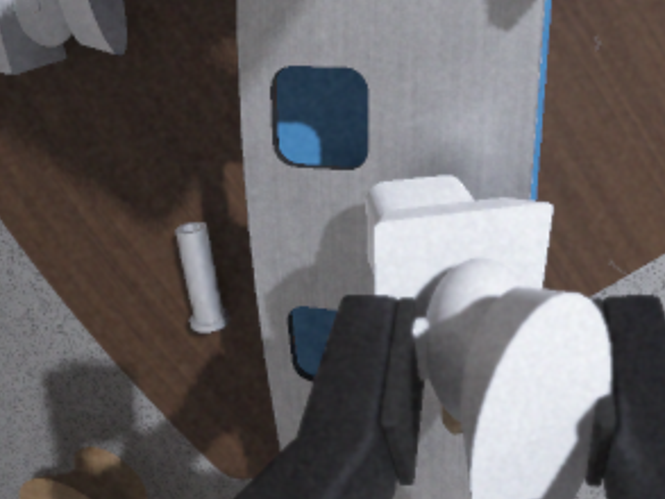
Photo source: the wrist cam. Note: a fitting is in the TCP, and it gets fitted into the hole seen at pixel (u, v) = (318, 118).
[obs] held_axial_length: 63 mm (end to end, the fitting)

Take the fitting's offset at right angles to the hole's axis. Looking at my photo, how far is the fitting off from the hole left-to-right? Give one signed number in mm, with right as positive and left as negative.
+22 mm
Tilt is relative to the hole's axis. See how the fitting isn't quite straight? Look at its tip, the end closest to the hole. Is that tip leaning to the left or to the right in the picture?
Left
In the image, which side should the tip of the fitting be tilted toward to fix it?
Right
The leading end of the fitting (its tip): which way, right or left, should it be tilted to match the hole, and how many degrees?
Right, 27°
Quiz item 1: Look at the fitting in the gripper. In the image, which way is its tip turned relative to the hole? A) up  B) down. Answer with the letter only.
A
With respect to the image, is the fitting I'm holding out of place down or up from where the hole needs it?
down
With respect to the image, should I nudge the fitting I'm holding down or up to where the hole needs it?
up
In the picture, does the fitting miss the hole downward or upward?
It misses downward in the picture.
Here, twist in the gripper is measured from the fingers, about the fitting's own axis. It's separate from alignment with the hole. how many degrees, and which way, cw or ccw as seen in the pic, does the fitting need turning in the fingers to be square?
6° ccw
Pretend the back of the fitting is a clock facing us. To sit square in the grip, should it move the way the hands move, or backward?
It should move backward, 6°.
